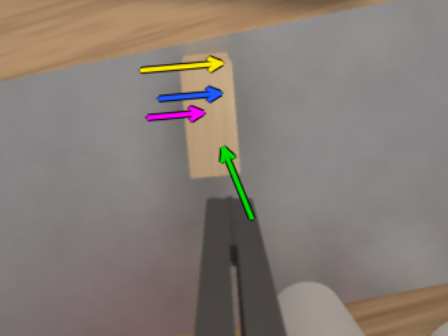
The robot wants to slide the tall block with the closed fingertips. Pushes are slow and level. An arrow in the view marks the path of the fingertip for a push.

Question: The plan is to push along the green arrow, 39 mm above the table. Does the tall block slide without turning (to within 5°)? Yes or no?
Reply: Yes
